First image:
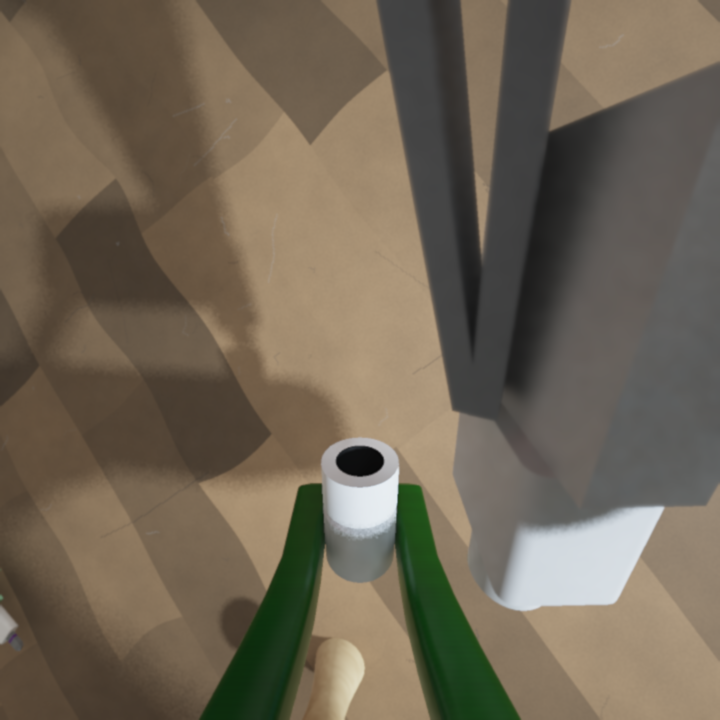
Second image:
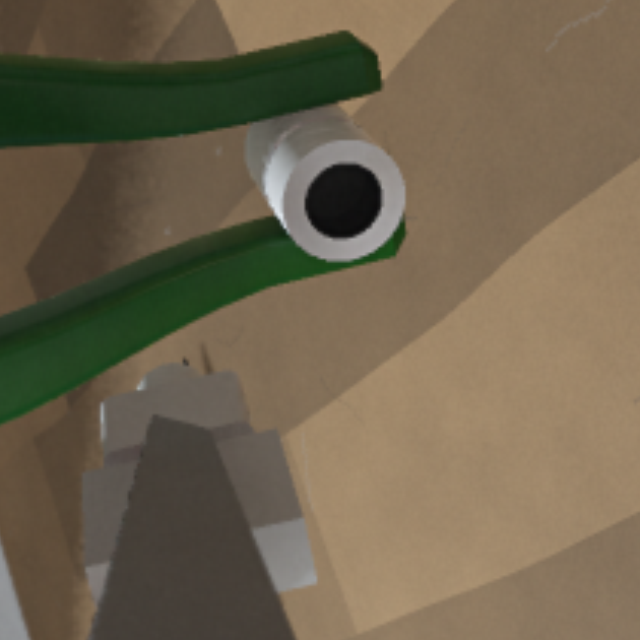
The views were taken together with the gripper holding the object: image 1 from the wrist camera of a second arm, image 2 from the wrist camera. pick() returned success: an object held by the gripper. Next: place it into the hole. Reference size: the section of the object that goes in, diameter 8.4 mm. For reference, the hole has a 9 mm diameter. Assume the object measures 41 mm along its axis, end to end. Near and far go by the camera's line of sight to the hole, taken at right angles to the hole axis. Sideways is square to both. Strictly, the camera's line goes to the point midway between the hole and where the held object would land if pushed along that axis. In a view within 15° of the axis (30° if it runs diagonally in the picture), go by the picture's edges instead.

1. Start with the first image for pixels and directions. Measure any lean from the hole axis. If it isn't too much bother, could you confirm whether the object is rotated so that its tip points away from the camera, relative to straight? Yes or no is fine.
Yes
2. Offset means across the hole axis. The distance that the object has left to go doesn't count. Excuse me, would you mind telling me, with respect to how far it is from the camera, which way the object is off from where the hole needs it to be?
Too near the camera
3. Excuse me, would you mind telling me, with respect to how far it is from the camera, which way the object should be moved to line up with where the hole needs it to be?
Farther from the camera
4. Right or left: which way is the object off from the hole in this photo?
It's off to the right.
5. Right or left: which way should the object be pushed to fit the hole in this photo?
It should be pushed to the left.
